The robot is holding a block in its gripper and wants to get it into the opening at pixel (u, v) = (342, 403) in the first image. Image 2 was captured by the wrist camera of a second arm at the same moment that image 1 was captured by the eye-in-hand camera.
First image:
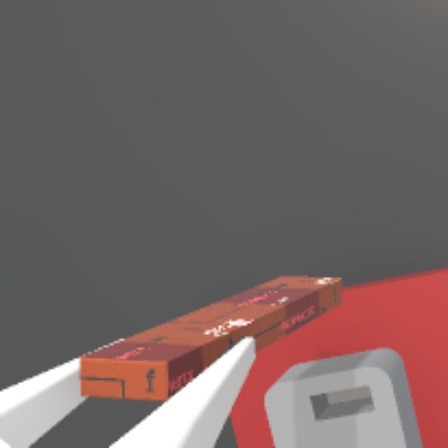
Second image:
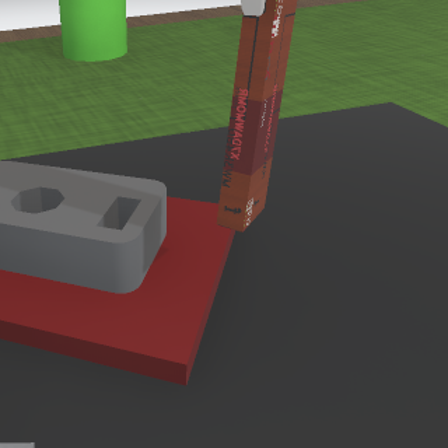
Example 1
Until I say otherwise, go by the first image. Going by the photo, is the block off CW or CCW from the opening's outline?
It's off 12° CW.
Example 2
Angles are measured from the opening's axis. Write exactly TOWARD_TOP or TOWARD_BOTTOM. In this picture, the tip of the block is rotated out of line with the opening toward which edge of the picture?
TOWARD_BOTTOM
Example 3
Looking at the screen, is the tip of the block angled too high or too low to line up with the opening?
Too low
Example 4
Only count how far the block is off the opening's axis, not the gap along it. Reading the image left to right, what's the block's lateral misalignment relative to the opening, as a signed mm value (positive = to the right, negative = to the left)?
-6 mm
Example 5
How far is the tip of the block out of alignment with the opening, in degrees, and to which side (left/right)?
6 degrees, right
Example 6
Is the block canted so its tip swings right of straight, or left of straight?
Right
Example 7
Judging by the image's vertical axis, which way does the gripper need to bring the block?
Down
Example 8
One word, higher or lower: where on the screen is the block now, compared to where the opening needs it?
higher
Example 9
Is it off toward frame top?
Yes
